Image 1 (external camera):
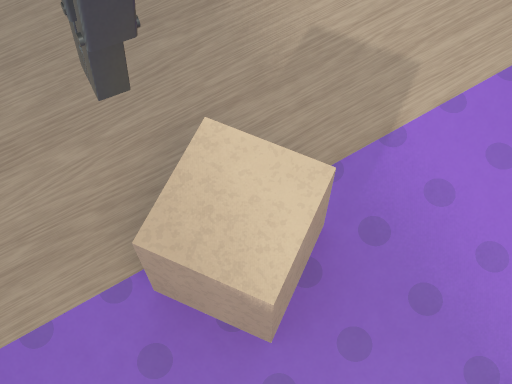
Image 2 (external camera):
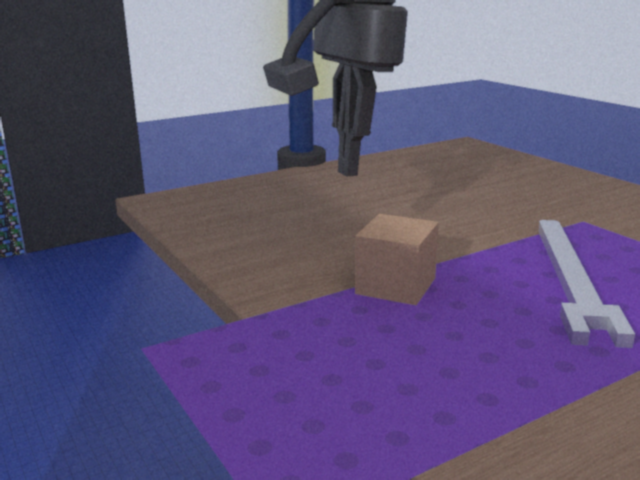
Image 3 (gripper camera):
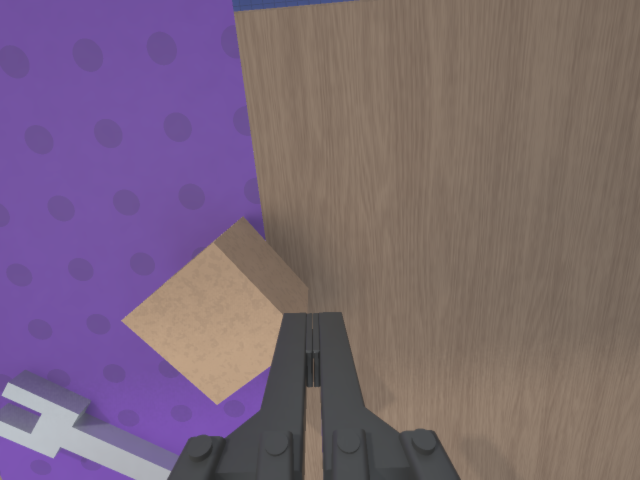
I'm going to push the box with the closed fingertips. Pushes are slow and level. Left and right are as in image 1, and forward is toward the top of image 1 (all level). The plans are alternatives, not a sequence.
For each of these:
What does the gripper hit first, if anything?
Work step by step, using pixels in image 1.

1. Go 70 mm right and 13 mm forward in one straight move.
Path of the gripper's tip: (105, 76) to (274, 50)
Height above the table: 120 mm to 120 mm
Nothing is in the way.
Answer: Nothing

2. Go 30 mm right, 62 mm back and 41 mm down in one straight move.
Path of the gripper's tip: (105, 76) to (180, 252)
Height above the table: 120 mm to 79 mm
Nothing is in the way.
Answer: Nothing
